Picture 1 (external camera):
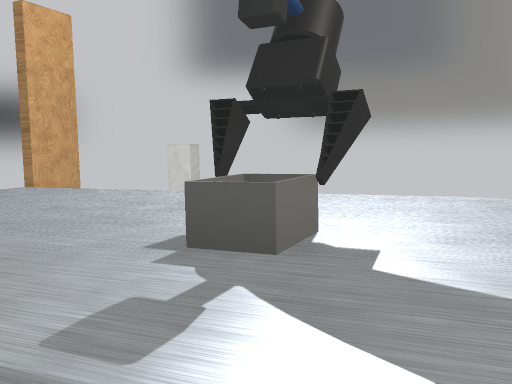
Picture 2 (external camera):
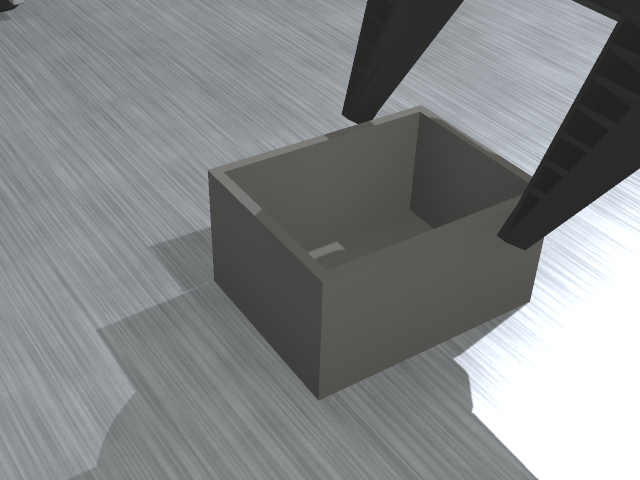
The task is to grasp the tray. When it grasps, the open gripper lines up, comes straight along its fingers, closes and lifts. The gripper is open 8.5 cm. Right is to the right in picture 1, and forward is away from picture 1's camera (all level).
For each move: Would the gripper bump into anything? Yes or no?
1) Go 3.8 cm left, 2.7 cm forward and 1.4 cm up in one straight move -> Yes
